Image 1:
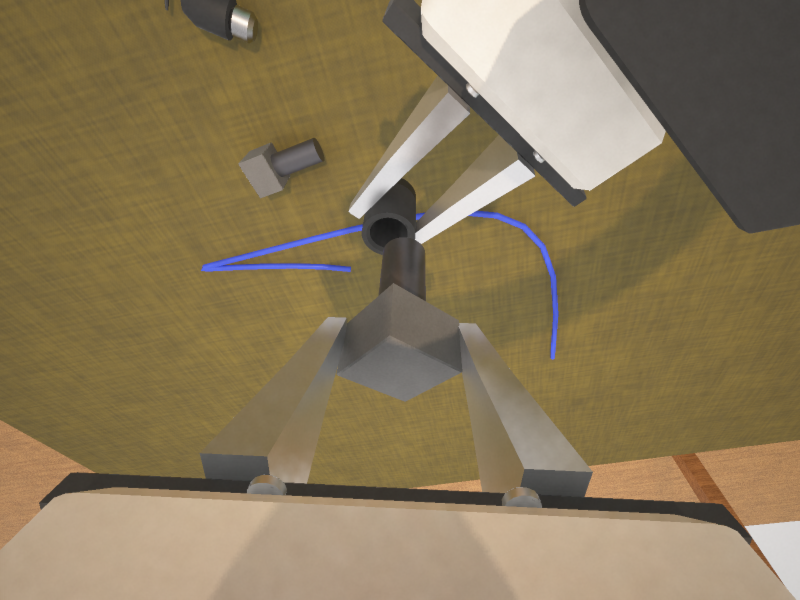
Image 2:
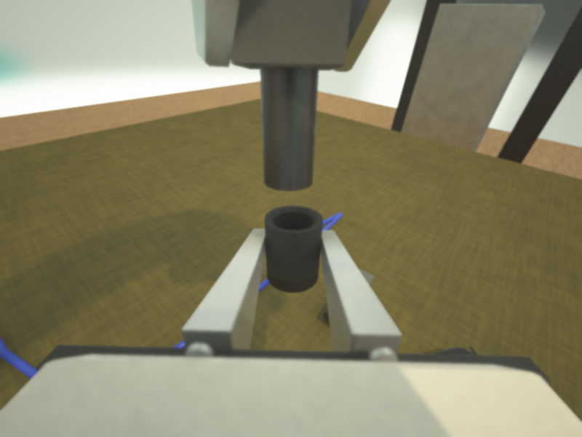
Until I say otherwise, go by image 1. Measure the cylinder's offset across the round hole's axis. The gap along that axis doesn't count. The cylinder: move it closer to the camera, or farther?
Farther
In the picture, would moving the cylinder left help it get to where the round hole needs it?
Yes
